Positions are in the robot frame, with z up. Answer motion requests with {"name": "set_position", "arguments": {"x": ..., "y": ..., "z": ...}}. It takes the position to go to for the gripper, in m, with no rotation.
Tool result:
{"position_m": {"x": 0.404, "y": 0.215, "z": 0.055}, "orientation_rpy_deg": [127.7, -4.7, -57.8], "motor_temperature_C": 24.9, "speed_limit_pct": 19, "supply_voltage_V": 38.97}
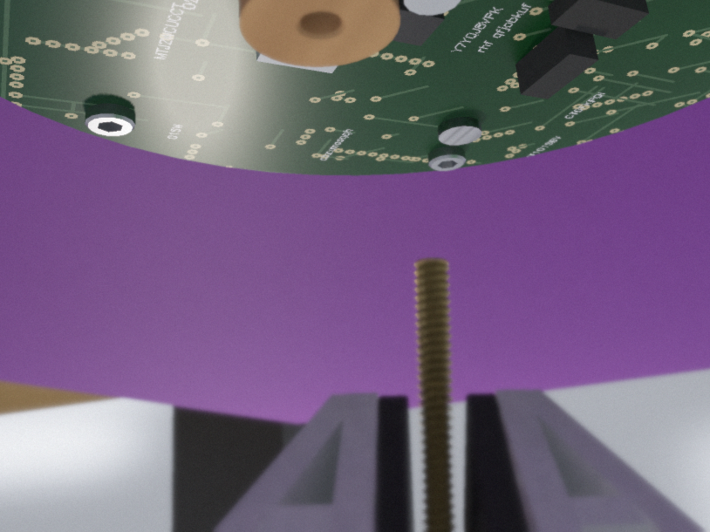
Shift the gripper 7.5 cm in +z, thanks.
{"name": "set_position", "arguments": {"x": 0.404, "y": 0.215, "z": 0.130}}
